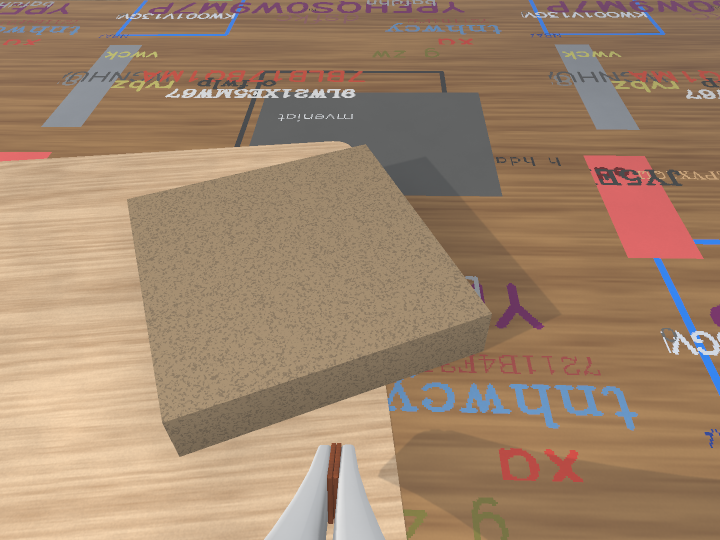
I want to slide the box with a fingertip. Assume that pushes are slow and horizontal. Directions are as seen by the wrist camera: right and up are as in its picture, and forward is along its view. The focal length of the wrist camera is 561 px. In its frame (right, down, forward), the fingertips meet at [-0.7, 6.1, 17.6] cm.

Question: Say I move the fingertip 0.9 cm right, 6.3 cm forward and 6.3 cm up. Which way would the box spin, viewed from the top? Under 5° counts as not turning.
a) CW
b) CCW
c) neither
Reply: b

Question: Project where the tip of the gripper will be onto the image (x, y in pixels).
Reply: [363, 265]

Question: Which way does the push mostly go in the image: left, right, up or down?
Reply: up
